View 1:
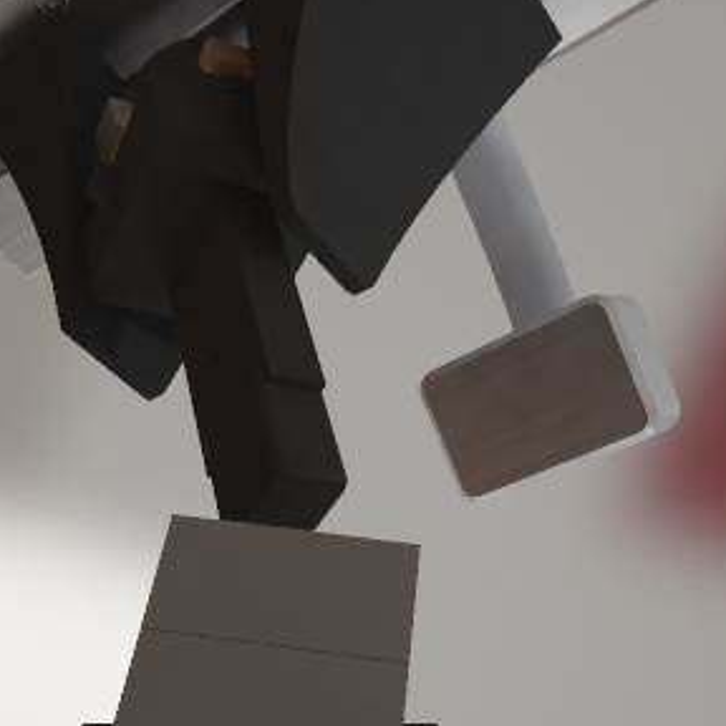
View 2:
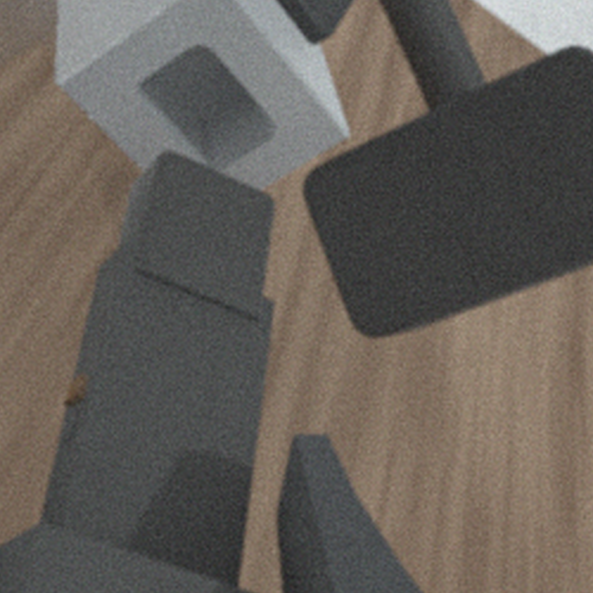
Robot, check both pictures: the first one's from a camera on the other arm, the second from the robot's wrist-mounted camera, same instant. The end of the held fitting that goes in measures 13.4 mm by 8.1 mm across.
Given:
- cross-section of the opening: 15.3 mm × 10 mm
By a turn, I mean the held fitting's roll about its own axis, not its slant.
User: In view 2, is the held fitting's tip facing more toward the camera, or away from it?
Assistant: Away
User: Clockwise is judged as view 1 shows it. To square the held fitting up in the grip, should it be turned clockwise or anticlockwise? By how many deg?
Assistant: 25° clockwise
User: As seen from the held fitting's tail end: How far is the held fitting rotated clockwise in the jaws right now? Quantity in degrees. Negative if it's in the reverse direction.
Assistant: 25
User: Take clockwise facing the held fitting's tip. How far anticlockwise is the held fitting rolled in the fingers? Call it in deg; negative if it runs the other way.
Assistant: 25
